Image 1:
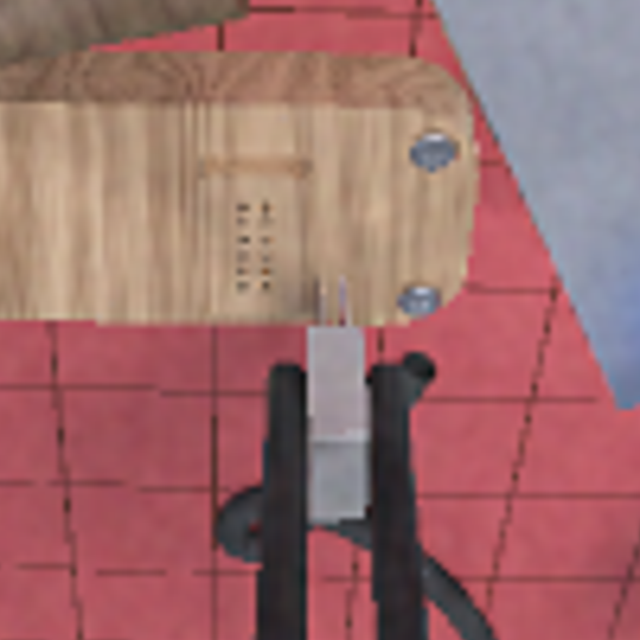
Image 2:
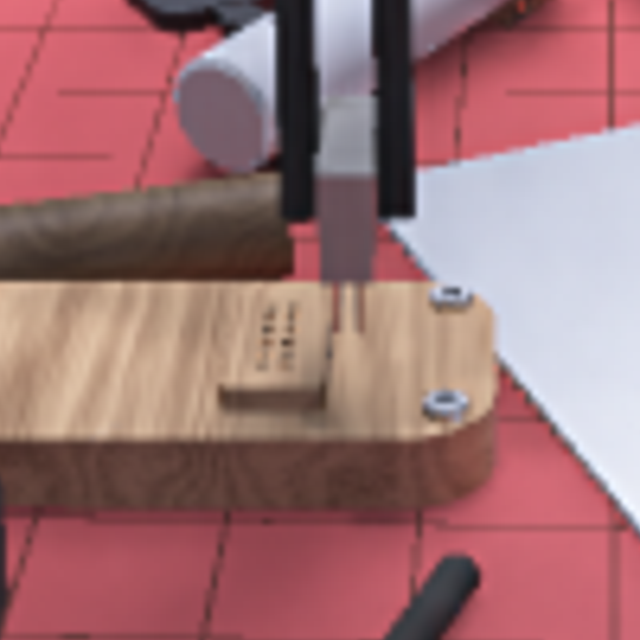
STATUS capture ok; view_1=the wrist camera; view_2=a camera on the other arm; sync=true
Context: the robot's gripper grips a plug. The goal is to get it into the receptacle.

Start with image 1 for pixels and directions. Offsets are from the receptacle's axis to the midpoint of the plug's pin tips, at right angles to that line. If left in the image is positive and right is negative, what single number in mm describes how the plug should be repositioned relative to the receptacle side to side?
+8.7 mm

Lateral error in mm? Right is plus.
8.7 mm

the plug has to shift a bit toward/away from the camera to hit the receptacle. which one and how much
toward, 4.0 mm

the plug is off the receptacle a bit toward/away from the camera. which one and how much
away, 4.0 mm
